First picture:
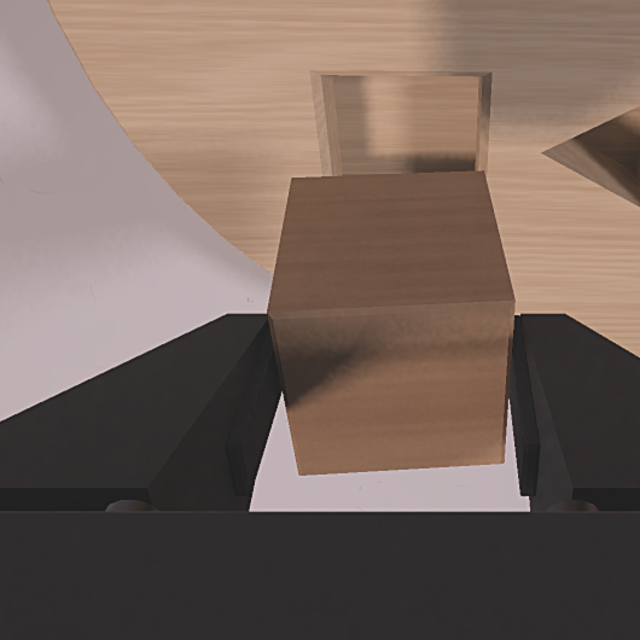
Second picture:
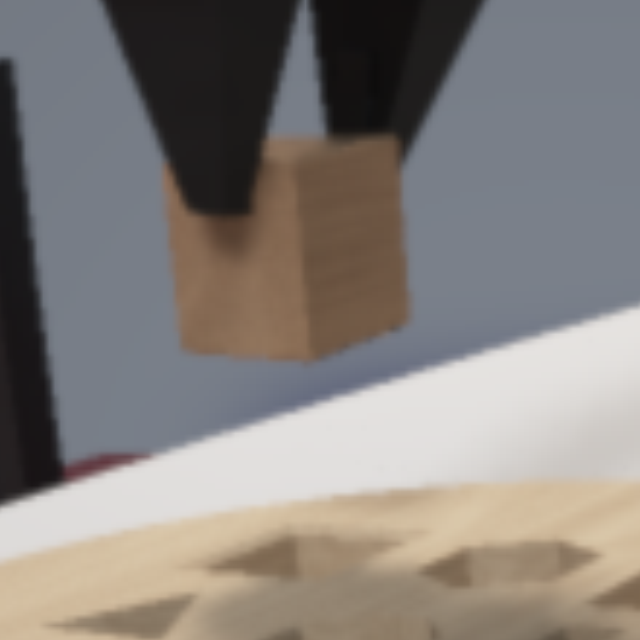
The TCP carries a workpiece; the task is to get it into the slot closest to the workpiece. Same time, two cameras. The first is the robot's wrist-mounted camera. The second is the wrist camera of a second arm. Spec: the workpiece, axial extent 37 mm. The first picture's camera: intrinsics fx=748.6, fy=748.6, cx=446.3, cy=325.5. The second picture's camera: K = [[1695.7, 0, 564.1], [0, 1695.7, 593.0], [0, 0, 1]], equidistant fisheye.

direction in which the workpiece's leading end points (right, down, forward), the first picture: [-0.07, -0.63, 0.78]

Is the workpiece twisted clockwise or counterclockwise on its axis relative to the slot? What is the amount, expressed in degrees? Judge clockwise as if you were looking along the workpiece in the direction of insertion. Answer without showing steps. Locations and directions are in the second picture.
0 degrees
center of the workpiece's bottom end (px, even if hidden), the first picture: (393, 252)

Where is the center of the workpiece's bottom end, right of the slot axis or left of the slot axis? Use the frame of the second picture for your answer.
right

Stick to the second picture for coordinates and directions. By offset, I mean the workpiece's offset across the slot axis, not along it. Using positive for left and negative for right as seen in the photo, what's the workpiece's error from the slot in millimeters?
-3.5 mm
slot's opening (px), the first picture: (403, 151)

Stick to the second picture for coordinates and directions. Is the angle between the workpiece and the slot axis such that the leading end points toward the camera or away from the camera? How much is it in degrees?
6 degrees away

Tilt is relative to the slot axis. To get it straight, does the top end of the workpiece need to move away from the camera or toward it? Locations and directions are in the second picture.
Away
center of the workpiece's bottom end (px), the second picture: (297, 338)
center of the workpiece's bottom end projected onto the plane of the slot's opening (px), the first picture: (403, 133)
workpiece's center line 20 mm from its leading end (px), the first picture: (395, 323)
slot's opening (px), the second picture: (304, 549)
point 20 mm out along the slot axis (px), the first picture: (399, 203)
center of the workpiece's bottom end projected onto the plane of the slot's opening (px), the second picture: (321, 550)
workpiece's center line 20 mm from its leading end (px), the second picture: (287, 235)
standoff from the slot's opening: 41.7 mm

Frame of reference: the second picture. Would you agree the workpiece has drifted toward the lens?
Yes

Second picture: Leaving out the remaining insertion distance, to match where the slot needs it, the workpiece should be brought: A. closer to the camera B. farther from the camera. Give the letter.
B
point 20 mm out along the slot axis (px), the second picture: (291, 449)
